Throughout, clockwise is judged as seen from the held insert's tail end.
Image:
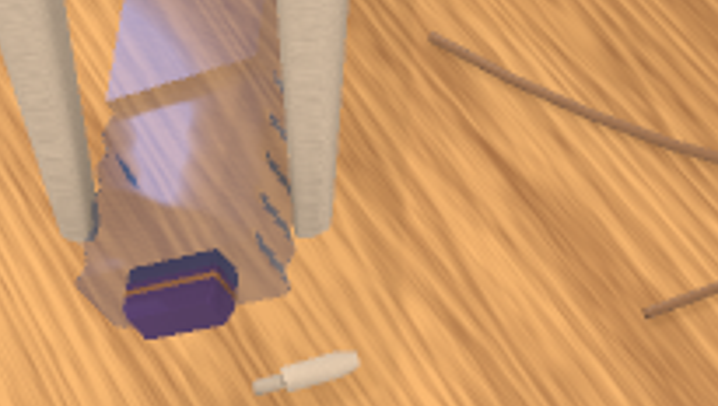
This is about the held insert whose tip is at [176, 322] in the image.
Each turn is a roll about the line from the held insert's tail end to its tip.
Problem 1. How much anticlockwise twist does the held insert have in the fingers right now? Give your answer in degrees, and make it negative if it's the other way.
-19

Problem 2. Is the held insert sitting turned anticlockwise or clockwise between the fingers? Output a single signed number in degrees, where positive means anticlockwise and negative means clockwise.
-19
